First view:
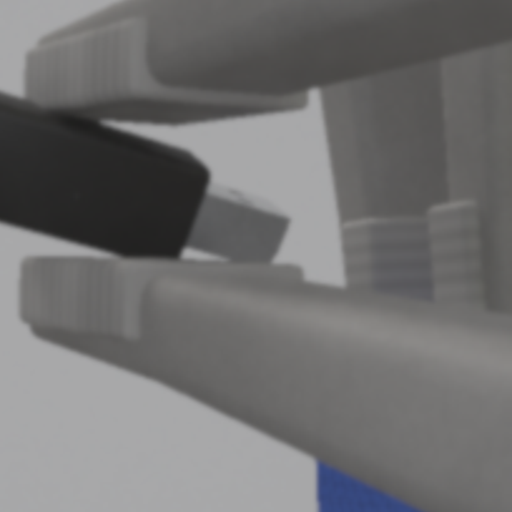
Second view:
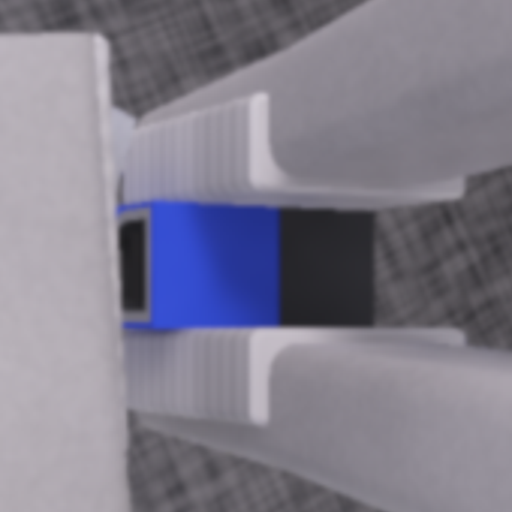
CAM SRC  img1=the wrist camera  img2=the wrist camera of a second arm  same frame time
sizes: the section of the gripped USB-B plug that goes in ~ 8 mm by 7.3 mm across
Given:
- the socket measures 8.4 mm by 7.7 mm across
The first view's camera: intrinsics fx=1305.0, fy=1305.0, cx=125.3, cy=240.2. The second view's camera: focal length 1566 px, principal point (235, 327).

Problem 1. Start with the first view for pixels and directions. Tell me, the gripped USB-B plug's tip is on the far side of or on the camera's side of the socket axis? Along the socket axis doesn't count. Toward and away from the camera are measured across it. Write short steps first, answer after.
The first view: tip at (270, 236), socket at (385, 371)
The second view: tip at (98, 152), socket at (127, 266)
Let g be the gap along the axis, d the offset away from the first view's camera, and s the offset downward in the first view
s ≈ -16.4 mm
In the first view it looks 13.1 mm out along the axis: 0.84 g + 0.54 d + 0.03 s = 13.1
In the second view it looks -9.0 mm across the axis (down is positive): -1.0 d + 0.01 s = -9.0
Solving: g = 10.5 mm, d = 8.8 mm
Answer: far side
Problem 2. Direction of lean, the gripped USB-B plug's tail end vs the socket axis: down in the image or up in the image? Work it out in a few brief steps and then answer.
Tip at (270, 236)
30 mm back along its center line: (43, 169)
If it were straight, that would be at (37, 233)
The difference has a component of 64.2 px up in the image
At about 8.69 px/mm, that's 64.2 / 8.69 = 7.4 mm
Its tail end leans asin(7.4 / 30) = 14° that way, so its tip points down in the image
Answer: up
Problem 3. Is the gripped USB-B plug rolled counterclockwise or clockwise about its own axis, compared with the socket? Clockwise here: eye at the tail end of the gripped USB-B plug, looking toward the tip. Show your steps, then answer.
Across its tip, its midline runs from (259, 263) to (281, 209)
Matched to the socket, that would run from (264, 265) to (275, 207)
So it's rolled about 24° clockwise
Answer: clockwise
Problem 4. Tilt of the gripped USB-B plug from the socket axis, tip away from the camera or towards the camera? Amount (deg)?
towards, 1 degree
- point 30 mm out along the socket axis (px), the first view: (153, 378)
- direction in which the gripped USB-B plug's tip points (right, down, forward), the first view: [0.91, 0.26, 0.34]
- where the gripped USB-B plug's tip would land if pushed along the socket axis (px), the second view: (214, 159)
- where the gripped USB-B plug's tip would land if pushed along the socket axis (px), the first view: (344, 237)
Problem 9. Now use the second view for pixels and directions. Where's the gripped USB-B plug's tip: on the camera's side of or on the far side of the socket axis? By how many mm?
camera's side, 16.0 mm
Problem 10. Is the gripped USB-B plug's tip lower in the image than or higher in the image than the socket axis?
higher
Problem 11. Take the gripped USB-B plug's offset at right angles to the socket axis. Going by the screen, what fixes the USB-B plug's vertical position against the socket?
Bring it lower
